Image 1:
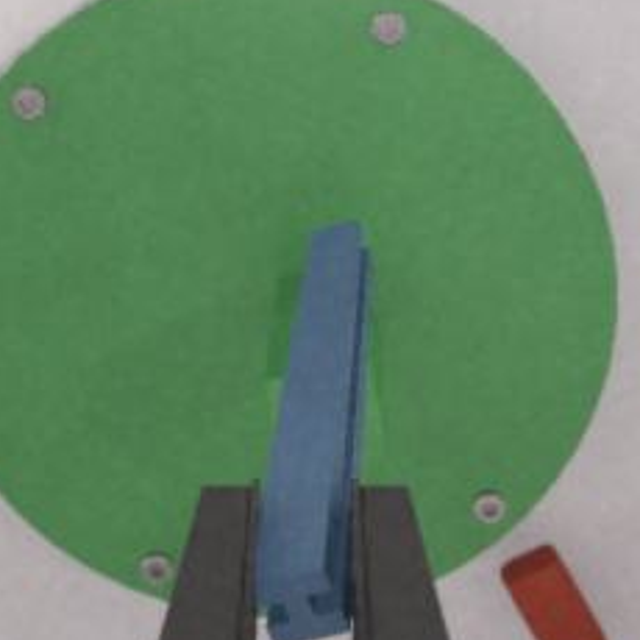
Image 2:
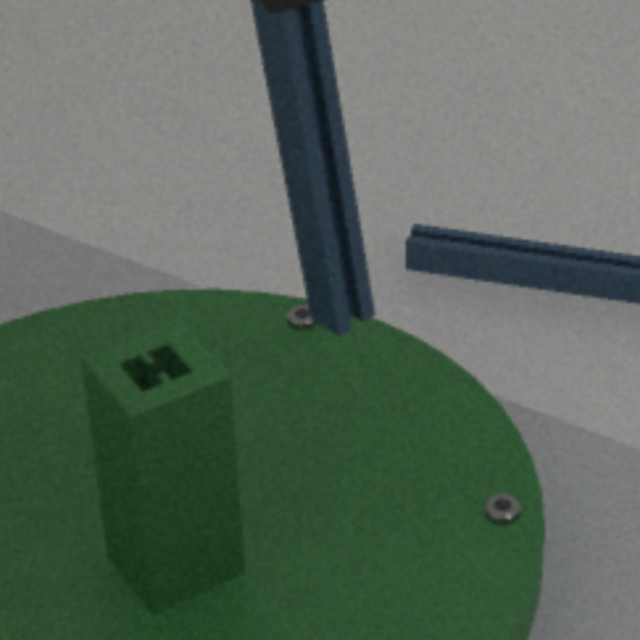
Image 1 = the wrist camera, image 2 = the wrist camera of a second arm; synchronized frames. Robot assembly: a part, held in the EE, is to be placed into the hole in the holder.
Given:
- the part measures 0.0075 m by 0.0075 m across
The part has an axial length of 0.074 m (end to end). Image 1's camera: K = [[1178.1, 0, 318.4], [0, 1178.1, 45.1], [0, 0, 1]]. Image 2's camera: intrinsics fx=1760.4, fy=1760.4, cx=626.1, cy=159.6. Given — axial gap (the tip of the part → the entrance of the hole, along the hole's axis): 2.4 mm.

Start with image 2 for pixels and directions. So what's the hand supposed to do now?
Swing the part's back end 6 degrees right, pivoting on its tip. Turn it 7 degrees clockwise, as seen from its back end. Move the part 30.0 mm left and 5.4 mm closer to the camera. Then push it straight in.
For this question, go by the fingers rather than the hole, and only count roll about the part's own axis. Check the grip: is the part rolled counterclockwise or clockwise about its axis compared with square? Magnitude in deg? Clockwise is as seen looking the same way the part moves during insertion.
20 degrees counterclockwise
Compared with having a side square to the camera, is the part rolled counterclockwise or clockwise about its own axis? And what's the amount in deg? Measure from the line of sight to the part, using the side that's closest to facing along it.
33 degrees counterclockwise
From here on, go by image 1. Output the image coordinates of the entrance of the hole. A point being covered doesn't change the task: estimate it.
(327, 420)
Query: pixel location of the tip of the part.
(342, 246)
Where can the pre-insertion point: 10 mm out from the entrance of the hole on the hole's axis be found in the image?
(326, 453)
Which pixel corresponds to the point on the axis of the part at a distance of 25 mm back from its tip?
(332, 332)
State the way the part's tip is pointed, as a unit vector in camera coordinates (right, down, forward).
[0.07, -0.29, 0.95]
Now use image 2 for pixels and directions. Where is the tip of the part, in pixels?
(343, 317)
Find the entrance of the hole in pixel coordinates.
(155, 366)
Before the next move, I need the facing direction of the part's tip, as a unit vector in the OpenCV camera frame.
[0.06, 0.85, 0.53]
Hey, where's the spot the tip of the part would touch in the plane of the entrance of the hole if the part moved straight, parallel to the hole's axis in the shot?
(343, 328)
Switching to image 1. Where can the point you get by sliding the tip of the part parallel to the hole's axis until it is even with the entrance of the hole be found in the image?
(342, 240)
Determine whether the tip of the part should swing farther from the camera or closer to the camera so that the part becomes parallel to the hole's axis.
farther
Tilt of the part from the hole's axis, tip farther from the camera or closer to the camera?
closer
